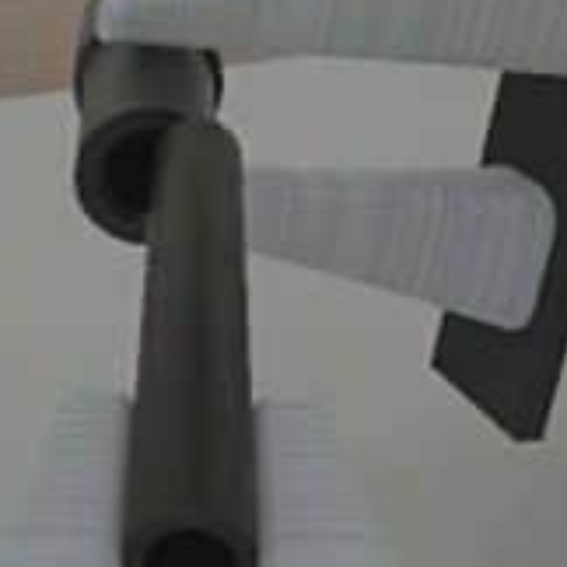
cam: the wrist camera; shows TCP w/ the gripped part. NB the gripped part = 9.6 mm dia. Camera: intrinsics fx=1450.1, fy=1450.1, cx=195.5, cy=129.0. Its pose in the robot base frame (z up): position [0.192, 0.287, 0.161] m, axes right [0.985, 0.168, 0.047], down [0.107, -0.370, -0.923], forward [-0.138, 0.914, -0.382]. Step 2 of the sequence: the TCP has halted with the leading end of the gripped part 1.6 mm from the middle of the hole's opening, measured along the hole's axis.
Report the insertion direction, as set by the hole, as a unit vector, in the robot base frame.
[-0.20, 0.98, -0.02]

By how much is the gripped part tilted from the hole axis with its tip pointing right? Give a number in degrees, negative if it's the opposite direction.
3

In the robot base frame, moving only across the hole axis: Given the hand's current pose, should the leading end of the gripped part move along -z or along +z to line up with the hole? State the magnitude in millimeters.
-z, 3 mm

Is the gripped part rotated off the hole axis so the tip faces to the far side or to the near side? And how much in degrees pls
near side, 4 deg

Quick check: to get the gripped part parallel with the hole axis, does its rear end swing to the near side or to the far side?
near side

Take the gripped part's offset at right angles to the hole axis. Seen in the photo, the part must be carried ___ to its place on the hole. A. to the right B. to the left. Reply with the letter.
B

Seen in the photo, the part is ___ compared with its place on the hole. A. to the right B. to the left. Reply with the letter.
A

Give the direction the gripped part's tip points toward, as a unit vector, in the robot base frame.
[-0.16, 0.99, 0.04]

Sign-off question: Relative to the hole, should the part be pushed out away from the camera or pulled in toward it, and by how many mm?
Out away from the camera, 3 mm

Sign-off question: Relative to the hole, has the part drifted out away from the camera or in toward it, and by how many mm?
In toward the camera, 3 mm

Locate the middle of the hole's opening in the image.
(149, 178)

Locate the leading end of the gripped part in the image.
(198, 157)

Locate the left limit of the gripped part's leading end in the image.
(154, 159)

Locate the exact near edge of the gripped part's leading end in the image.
(196, 117)

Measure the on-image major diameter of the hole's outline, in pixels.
89 px

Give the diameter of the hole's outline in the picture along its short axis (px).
81 px

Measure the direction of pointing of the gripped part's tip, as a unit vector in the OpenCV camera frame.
[0.01, -0.42, 0.91]

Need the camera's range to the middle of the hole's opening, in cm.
16.1 cm

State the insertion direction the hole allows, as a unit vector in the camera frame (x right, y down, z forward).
[-0.03, -0.36, 0.93]

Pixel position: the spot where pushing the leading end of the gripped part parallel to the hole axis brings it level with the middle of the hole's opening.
(197, 152)

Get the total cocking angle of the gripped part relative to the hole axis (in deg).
4 deg
